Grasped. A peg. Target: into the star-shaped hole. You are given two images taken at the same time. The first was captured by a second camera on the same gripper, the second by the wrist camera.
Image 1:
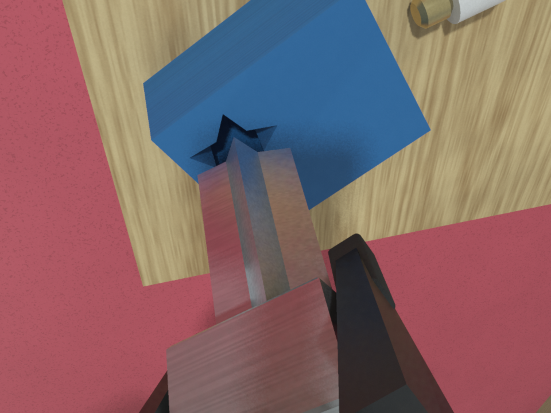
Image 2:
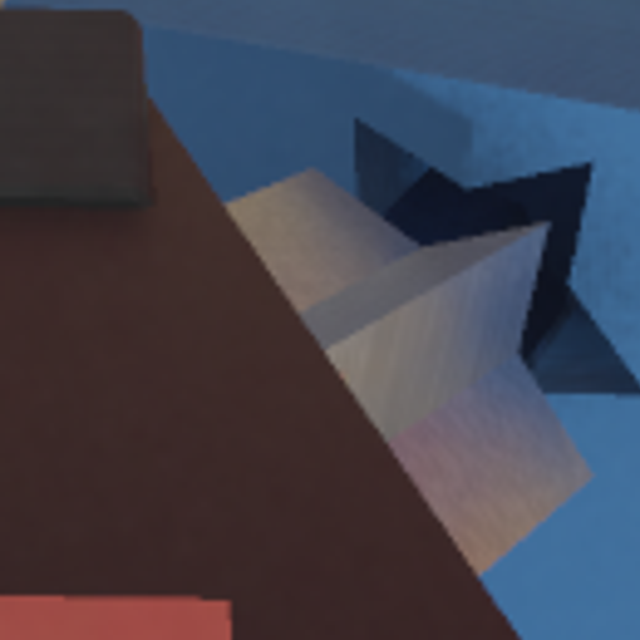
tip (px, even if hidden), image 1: [247, 169]
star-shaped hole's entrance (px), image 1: [238, 153]
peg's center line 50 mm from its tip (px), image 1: [272, 288]
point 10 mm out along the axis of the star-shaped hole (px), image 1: [243, 168]
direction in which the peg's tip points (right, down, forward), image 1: [-0.19, -0.75, 0.63]
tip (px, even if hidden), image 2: [412, 356]
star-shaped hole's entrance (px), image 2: [458, 294]
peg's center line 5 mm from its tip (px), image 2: [388, 371]
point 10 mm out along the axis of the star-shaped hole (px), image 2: [422, 339]
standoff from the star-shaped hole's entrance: 11.4 mm
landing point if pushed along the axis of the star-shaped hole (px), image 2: [454, 304]
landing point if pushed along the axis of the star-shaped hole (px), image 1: [240, 151]

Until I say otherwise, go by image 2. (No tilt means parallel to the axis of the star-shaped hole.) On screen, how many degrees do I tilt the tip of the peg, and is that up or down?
8°, up

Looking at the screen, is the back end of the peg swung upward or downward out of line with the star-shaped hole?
upward

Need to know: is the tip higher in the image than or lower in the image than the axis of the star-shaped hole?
lower

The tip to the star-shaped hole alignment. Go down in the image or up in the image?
up

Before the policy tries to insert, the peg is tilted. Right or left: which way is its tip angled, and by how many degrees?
Right, 5 degrees

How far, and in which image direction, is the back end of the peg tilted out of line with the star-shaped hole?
5° to the left
